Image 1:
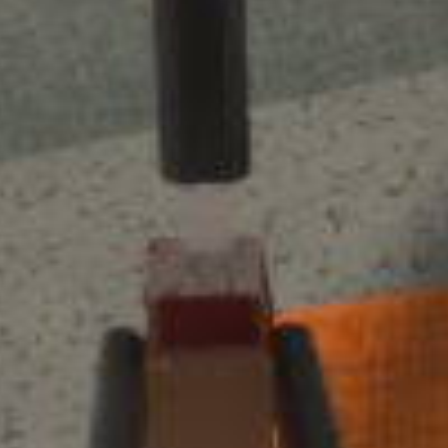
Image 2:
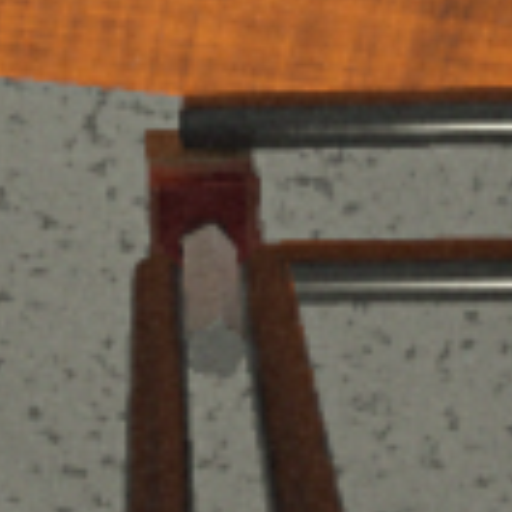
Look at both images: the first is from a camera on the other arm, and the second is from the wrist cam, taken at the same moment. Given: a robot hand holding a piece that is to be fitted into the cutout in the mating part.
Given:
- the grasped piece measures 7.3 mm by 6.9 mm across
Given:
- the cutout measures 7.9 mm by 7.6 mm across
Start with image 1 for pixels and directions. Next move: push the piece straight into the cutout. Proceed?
No. Turn the piece 25° clockwise, as seen from its rear end. Then guide it straight in.
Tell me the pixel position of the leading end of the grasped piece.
[206, 242]
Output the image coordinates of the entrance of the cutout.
[205, 264]
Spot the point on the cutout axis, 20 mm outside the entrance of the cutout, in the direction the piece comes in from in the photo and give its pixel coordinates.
[202, 118]
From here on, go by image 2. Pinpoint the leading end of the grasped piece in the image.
[207, 250]
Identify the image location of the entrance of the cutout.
[206, 242]
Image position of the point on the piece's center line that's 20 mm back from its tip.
[214, 328]
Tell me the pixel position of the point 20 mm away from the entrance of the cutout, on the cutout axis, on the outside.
[215, 314]
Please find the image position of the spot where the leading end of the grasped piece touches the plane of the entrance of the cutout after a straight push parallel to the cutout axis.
[206, 241]
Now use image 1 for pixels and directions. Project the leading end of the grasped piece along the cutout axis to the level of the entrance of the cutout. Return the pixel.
[207, 264]
